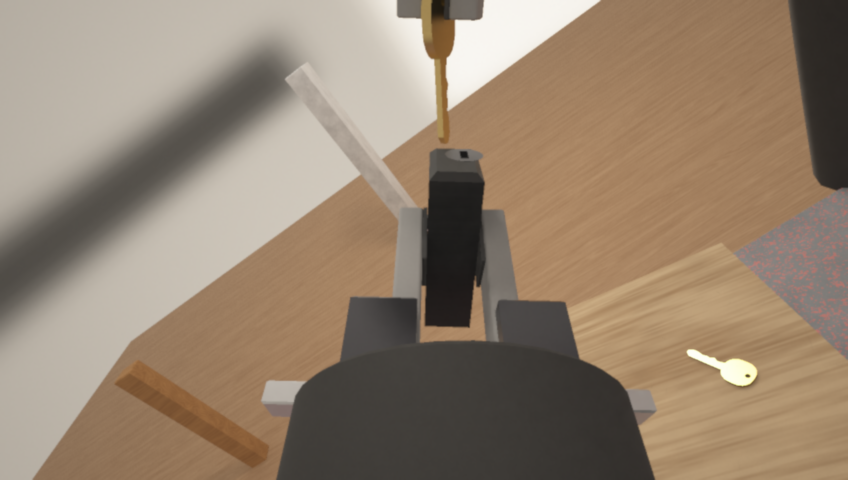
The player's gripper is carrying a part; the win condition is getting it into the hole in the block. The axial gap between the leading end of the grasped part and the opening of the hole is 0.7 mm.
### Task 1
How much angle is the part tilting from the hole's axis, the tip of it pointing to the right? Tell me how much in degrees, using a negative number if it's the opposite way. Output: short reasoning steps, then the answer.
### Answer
Tip at (444, 142)
30 mm back along its center line: (440, 53)
If it were straight, that would be at (449, 53)
The difference has a component of 8.3 px to the left
At about 3.02 px/mm, that's 8.3 / 3.02 = 2.7 mm
Its rear end leans asin(2.7 / 30) = 5° that way, so its tip points to the right
Final answer: +5
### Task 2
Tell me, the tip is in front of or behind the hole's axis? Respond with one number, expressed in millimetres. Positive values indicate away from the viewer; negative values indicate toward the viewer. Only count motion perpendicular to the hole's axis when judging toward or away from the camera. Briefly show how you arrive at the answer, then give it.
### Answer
Tip at (444, 142), hole at (464, 154)
Gap along the axis ≈ 0.7 mm
Pushed straight in, it lands at (444, 144)
Its miss has a component of 9.1 px away from the viewer
Scale that way ≈ 0.87 px/mm
Offset = 9.1 / 0.87 = 10.5 mm
Final answer: +10.5
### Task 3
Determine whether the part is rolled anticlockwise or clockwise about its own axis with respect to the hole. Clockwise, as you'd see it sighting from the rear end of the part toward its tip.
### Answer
Clockwise
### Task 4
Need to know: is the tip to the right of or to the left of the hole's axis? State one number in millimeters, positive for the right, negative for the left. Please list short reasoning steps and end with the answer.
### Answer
Tip at (444, 142), hole at (464, 154)
Gap along the axis ≈ 0.7 mm
Pushed straight in, it lands at (444, 144)
Its miss has a component of 20.1 px to the left
Scale that way ≈ 2.81 px/mm
Offset = 20.1 / 2.81 = 7.2 mm
Final answer: -7.2
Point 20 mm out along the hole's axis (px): (468, 94)
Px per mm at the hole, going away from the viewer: 0.9
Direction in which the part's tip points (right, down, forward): [0.07, 0.87, 0.49]
